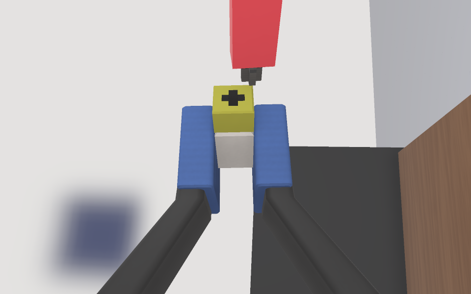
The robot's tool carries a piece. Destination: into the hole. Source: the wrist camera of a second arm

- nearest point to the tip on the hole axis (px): (232, 92)

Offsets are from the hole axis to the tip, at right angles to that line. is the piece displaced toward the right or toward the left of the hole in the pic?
toward the right

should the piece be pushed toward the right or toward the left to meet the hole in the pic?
toward the left
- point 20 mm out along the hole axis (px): (230, 22)
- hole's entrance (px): (233, 97)

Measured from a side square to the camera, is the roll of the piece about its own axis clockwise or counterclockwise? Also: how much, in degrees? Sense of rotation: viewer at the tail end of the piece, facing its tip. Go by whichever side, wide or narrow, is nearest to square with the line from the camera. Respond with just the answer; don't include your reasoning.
9° counterclockwise
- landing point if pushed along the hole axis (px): (250, 84)
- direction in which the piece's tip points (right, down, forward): [-0.01, 0.62, 0.79]
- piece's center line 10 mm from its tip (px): (252, 44)

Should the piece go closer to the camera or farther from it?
Closer

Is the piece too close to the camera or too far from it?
Too far
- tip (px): (251, 79)

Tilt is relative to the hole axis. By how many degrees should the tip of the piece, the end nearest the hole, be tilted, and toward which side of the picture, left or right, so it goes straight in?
2° to the right

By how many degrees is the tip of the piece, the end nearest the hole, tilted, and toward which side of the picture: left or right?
2° to the left
